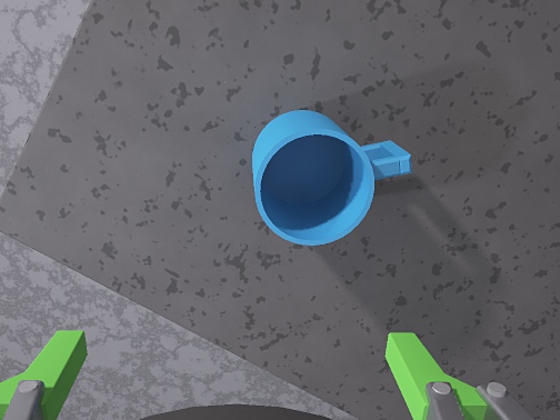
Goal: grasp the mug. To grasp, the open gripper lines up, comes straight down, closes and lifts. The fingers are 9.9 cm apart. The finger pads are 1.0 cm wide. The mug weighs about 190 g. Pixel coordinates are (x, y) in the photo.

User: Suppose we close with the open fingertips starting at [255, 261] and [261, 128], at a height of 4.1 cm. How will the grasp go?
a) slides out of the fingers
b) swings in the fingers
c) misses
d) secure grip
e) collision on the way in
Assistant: a
